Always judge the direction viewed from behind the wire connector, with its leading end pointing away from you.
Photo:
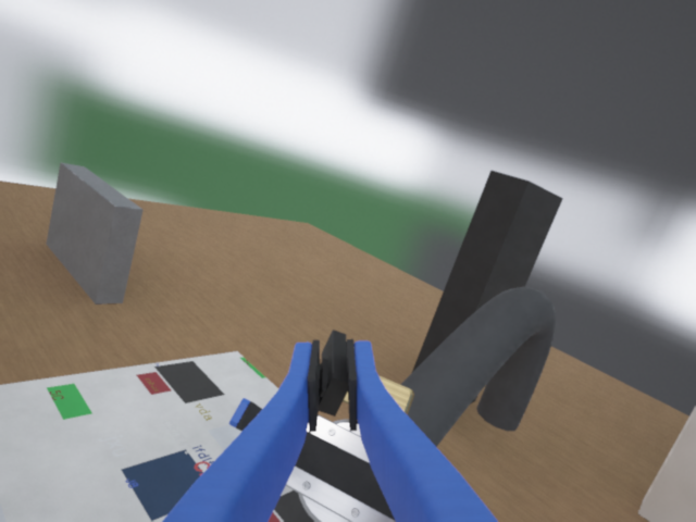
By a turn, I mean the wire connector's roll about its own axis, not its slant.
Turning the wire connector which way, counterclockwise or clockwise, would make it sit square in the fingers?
counterclockwise
